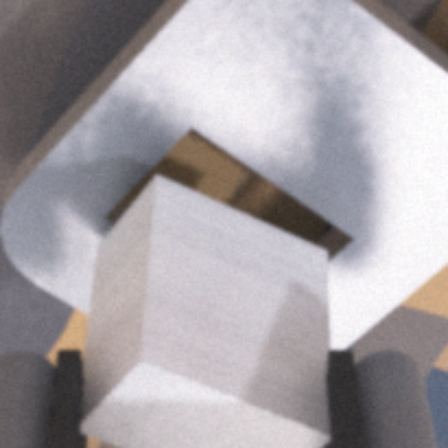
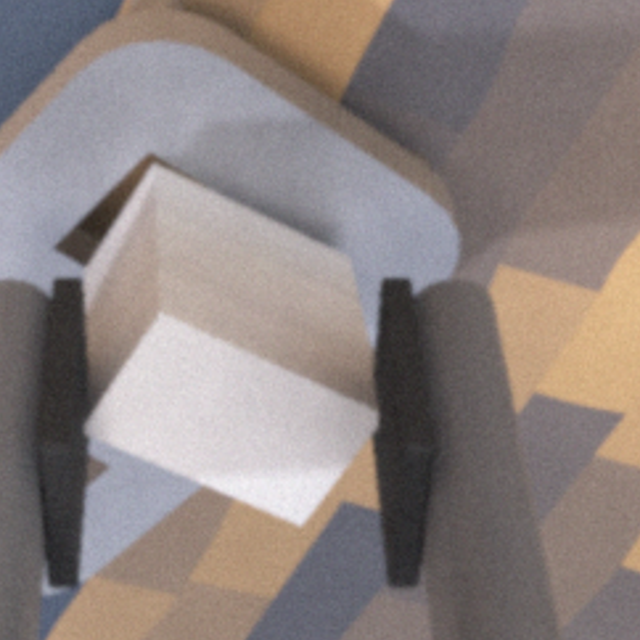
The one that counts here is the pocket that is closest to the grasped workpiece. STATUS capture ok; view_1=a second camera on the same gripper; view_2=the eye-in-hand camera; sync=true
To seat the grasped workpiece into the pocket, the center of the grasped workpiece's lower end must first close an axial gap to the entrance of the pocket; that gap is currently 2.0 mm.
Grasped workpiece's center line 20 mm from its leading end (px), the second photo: [230, 391]
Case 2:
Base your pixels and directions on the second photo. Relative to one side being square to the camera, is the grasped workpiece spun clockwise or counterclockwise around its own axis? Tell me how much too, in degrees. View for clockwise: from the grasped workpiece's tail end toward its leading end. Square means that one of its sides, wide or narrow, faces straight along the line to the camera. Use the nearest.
Clockwise, 36°
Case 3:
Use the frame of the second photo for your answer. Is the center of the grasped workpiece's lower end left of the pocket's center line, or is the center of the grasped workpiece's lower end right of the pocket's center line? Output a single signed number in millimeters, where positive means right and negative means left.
2.0
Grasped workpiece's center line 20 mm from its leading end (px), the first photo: [205, 397]
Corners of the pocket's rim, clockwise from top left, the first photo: [191, 127], [354, 239], [264, 319], [103, 218]
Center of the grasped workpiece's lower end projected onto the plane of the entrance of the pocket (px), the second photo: [217, 249]
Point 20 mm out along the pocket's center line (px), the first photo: [235, 352]
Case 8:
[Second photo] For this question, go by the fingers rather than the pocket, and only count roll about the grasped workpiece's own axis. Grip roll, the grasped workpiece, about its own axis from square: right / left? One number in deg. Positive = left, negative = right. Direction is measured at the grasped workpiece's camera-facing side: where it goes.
-30
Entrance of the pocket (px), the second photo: [196, 259]
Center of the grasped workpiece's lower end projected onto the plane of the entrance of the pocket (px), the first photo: [211, 237]
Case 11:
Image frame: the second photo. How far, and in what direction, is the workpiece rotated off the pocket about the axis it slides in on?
9 degrees counterclockwise
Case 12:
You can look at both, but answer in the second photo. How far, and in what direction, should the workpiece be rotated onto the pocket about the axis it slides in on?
9 degrees clockwise
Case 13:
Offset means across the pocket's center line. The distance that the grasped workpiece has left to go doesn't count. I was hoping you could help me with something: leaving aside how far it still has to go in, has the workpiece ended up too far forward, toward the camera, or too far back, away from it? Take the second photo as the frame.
forward
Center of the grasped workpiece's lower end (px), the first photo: [211, 248]
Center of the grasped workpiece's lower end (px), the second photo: [217, 263]
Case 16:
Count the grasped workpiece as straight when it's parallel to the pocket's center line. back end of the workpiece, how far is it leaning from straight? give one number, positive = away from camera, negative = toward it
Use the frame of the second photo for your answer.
-9°
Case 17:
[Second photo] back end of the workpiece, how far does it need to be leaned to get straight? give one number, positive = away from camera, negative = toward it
+9°
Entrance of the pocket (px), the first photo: [229, 228]
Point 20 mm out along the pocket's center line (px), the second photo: [195, 413]
